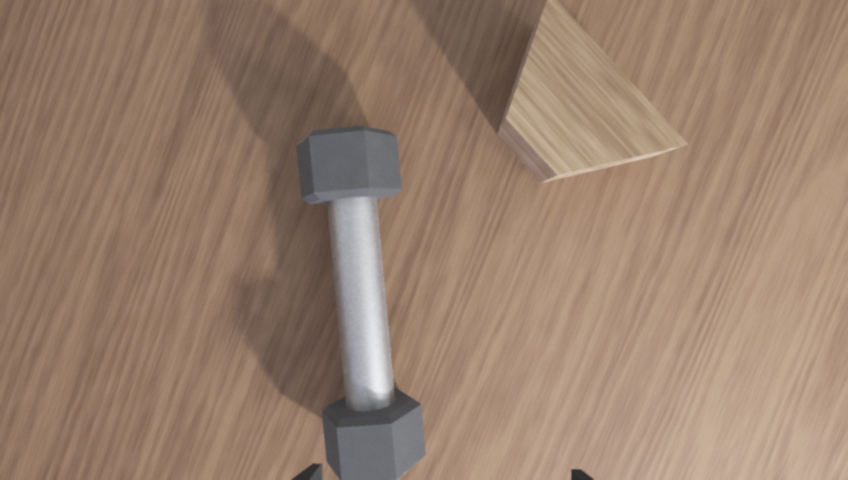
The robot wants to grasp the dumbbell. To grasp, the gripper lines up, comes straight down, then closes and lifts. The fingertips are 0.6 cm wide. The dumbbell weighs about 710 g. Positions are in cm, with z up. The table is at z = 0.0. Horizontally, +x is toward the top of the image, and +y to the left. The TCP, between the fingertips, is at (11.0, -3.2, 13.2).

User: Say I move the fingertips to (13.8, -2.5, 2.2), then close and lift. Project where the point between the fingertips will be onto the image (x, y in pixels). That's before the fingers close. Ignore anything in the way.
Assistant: (431, 300)

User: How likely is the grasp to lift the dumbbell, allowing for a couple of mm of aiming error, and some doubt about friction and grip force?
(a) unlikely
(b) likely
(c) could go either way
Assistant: a
